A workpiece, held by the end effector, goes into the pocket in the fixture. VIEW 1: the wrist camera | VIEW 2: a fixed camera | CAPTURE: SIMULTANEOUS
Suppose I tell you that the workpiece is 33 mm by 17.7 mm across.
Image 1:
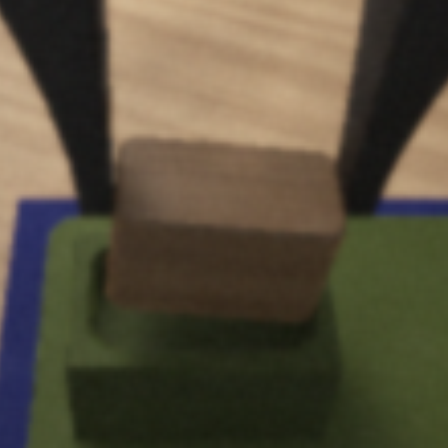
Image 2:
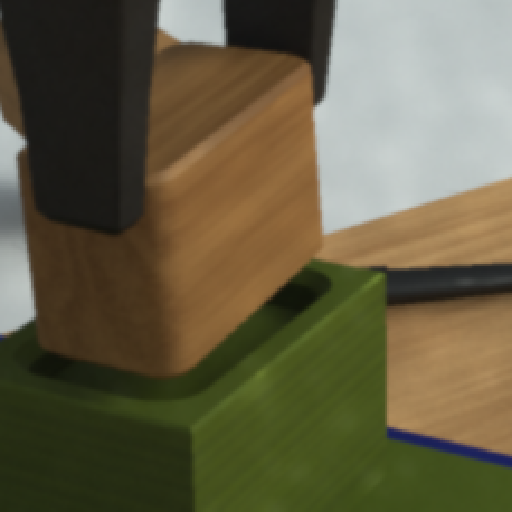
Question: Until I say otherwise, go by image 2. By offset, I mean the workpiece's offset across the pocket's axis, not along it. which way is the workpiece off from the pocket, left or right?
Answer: right

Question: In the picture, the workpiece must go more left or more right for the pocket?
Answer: More left

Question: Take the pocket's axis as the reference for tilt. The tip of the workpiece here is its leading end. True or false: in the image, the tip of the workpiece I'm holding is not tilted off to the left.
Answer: True

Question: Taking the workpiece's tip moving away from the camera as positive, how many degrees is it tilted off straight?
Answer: 4°

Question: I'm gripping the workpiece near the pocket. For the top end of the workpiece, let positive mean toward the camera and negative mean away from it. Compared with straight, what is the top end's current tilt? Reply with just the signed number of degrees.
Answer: 4

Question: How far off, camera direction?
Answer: 2 mm too close to the camera.

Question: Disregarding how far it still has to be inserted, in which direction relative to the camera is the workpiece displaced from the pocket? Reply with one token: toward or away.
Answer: toward

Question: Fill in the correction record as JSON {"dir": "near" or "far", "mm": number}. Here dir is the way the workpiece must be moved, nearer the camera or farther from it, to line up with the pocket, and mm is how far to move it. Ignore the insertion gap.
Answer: {"dir": "far", "mm": 2}
